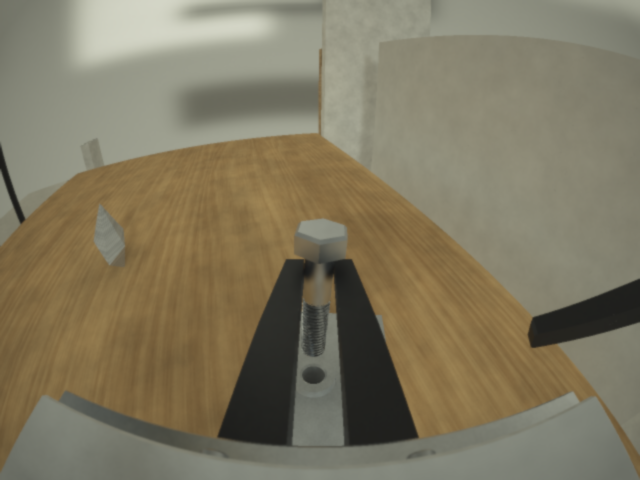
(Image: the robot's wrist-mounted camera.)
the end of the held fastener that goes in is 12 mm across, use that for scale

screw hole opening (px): (313, 373)
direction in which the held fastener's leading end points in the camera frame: [-0.06, 0.89, 0.45]
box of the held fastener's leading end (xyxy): [301, 340, 324, 357]
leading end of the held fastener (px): (313, 348)
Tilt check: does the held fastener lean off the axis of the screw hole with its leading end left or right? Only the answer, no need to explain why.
left
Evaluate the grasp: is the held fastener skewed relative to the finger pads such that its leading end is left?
yes
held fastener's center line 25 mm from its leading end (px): (315, 312)
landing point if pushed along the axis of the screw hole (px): (312, 374)
